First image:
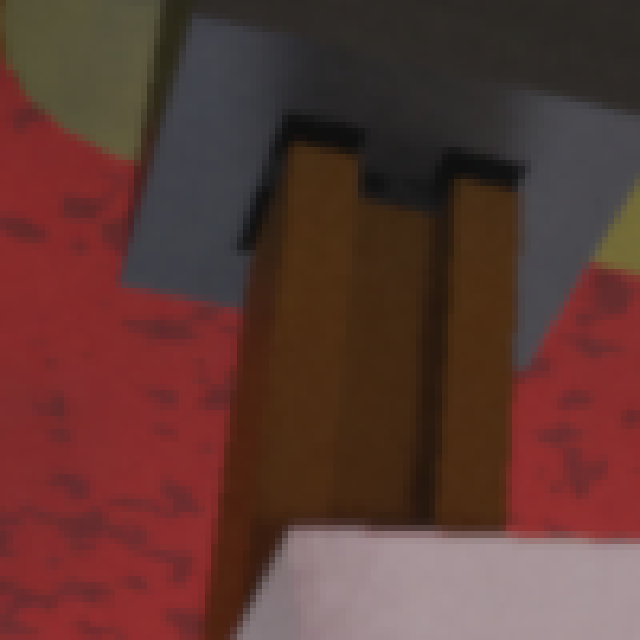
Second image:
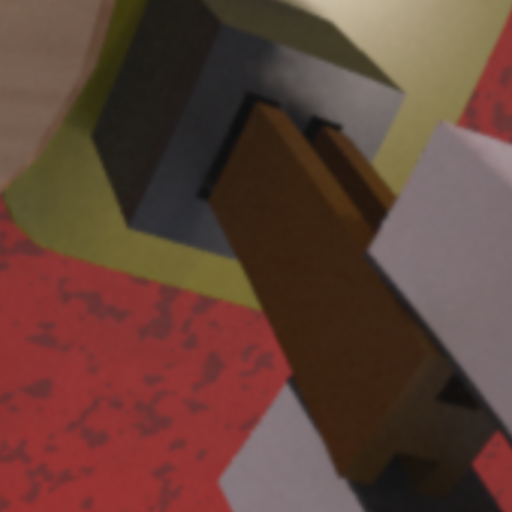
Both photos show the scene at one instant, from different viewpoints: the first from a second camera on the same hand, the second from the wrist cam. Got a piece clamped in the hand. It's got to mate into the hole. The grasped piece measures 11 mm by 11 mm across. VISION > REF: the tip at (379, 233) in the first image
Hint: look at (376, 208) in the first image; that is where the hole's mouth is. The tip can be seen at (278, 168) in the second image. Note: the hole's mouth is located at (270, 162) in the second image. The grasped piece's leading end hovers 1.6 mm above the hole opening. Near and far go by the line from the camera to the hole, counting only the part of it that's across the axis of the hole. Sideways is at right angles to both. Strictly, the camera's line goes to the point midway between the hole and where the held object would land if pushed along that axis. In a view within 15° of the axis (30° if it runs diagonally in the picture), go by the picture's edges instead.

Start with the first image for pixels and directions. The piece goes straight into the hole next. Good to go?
Yes. It's lined up and straight, so guide it straight in.
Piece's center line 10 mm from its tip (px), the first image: (365, 409)
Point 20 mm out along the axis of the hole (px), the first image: (344, 572)
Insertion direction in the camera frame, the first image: [0.16, -0.90, 0.39]
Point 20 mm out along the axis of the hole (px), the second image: (346, 279)
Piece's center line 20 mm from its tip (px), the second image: (355, 289)
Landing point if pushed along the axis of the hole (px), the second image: (273, 160)
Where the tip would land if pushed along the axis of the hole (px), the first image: (381, 207)
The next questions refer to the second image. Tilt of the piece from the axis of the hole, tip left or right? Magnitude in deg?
0.1° right
